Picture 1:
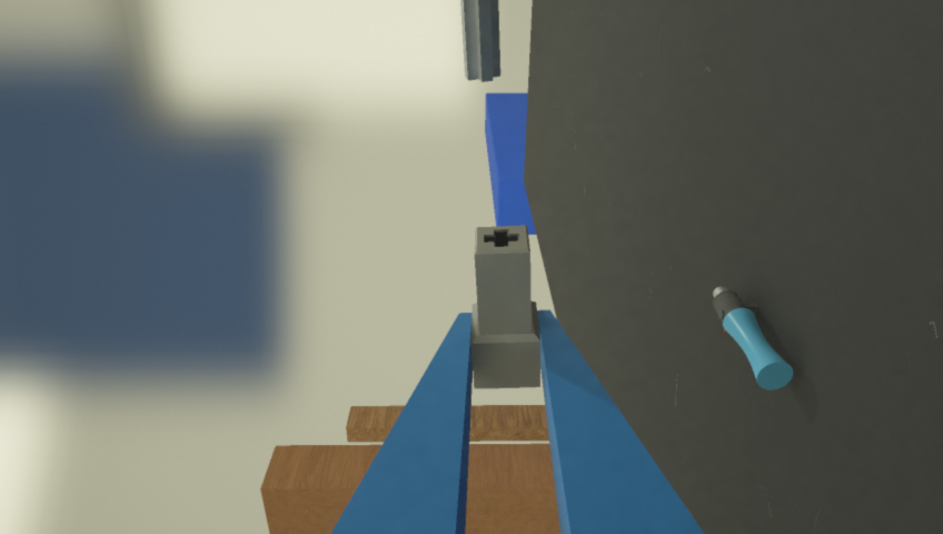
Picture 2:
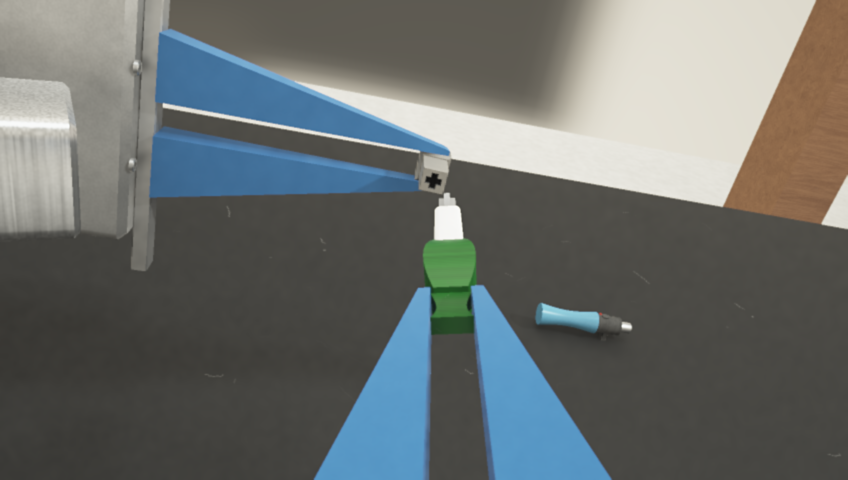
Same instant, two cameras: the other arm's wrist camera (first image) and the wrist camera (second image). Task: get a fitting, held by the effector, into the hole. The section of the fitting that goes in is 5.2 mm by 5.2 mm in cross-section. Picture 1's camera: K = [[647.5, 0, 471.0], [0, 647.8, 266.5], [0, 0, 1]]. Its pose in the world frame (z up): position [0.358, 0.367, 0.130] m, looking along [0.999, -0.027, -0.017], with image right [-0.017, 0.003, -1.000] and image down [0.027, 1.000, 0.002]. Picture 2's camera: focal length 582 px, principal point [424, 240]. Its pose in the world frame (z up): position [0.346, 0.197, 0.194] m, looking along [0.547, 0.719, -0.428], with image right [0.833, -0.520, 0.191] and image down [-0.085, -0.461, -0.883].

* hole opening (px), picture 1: [501, 237]
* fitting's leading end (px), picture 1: [482, 77]
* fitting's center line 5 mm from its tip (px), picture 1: [481, 43]
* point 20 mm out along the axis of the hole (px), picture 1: [497, 123]
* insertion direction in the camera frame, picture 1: [0.06, 0.85, 0.52]
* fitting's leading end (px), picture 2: [447, 200]
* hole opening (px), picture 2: [433, 181]
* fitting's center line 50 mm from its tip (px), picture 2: [449, 264]
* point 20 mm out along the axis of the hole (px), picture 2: [434, 198]
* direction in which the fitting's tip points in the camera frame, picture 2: [0.02, -0.37, 0.93]
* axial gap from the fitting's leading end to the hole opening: 26.1 mm
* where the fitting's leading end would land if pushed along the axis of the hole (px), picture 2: [444, 178]
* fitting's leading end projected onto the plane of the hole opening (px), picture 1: [490, 228]

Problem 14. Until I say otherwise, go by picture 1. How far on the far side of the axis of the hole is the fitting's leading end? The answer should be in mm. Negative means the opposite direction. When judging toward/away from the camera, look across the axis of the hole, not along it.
3.7

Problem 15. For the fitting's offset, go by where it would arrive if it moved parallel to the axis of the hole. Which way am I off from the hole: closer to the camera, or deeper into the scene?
Deeper into the scene.

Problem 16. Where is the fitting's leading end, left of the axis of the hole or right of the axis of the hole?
left

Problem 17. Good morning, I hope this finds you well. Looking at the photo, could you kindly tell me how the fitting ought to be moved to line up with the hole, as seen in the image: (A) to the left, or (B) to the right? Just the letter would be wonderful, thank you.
B

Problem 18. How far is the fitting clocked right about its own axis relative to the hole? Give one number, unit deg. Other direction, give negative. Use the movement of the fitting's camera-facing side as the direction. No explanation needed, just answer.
16

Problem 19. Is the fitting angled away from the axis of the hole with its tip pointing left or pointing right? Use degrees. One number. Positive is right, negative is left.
0

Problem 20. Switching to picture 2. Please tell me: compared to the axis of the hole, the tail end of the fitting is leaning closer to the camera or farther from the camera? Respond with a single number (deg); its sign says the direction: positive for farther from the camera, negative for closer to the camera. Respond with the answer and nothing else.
0

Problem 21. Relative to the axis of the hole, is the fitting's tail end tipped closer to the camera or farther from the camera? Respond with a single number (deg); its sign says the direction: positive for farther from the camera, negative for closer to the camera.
0
